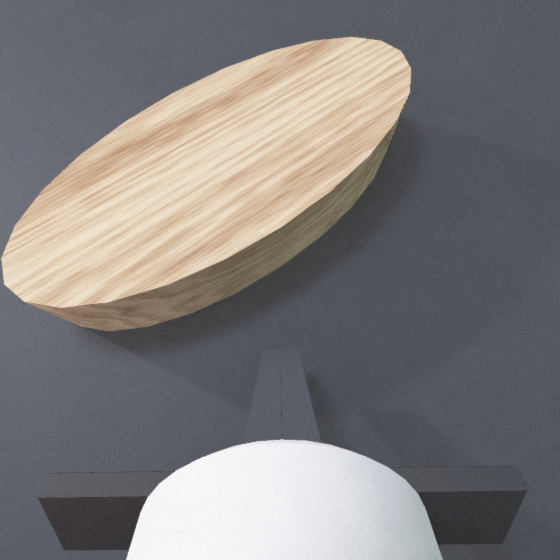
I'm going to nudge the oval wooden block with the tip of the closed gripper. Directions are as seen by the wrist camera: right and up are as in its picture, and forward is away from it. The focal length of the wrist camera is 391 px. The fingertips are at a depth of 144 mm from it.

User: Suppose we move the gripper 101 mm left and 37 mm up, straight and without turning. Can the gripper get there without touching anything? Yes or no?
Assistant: No
